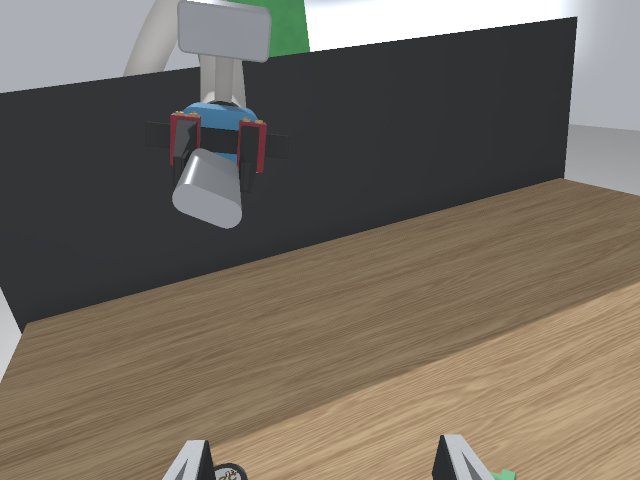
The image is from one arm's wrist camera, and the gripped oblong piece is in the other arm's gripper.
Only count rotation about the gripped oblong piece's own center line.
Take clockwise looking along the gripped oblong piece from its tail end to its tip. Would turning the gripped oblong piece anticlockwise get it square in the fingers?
No
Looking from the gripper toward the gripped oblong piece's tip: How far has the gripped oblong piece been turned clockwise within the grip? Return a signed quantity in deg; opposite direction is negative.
-19
